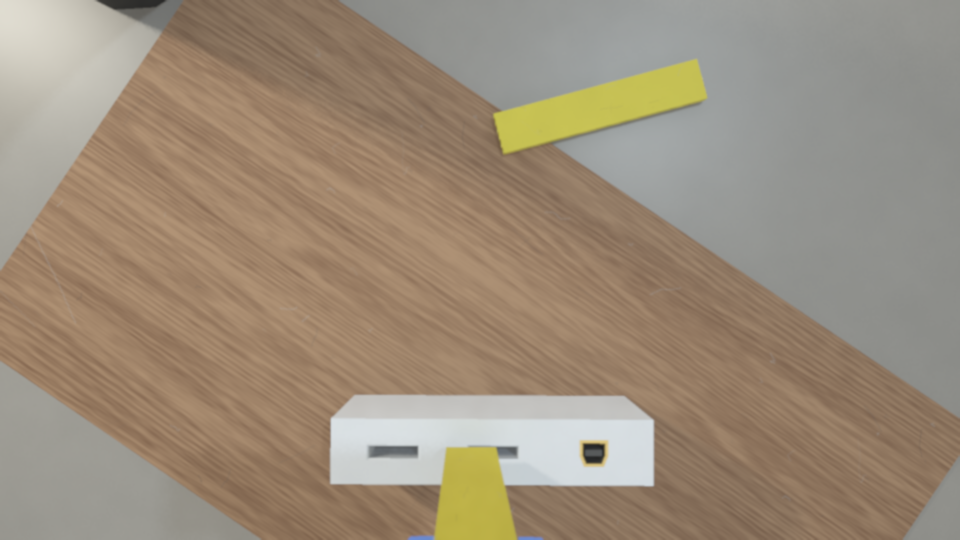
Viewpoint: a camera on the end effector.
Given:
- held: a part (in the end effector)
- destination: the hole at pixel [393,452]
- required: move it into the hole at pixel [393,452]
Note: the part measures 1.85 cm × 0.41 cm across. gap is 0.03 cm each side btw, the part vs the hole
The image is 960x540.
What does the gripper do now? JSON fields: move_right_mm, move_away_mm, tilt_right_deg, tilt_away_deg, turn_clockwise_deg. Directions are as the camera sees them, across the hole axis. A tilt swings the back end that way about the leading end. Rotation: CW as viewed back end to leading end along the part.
{"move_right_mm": -28.4, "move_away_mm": 9.7, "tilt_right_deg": 0, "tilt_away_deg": 3, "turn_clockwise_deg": 0}
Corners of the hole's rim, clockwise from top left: [368, 446], [418, 446], [418, 458], [368, 458]
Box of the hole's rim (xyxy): [368, 446, 418, 458]
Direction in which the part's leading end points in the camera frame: [-0.01, 0.06, 1.00]
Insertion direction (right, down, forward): [0.01, 0.01, 1.00]
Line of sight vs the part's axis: 14 degrees
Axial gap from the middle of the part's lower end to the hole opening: 7.1 mm
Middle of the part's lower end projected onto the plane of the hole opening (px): [471, 446]
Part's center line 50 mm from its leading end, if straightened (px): [469, 507]
